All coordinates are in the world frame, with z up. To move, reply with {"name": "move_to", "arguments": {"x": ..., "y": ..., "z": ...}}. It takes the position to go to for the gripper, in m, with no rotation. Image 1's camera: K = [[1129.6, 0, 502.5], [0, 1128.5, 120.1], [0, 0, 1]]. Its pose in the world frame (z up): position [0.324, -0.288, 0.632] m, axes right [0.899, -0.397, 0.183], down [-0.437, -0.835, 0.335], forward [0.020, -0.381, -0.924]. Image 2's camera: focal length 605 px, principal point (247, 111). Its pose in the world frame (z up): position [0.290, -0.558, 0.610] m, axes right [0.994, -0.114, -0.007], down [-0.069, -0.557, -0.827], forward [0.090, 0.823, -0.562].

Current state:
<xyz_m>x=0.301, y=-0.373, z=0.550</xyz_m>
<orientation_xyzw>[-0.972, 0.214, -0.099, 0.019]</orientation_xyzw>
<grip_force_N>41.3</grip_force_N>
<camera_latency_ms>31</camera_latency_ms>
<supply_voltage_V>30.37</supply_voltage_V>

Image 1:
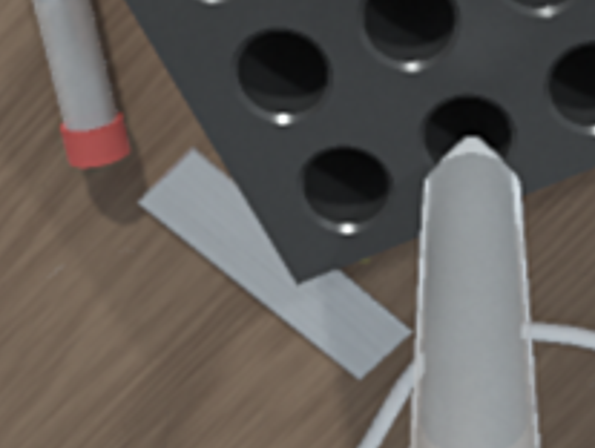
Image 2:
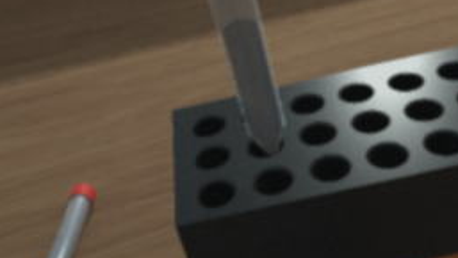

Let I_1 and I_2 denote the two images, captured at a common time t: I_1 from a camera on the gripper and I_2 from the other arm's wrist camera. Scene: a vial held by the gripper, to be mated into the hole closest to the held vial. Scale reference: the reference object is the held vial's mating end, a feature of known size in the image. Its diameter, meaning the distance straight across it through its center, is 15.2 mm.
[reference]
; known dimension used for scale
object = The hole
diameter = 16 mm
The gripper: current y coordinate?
-0.373
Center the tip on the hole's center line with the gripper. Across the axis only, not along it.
{"name": "move_to", "arguments": {"x": 0.299, "y": -0.377, "z": 0.550}}
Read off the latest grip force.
41.3 N
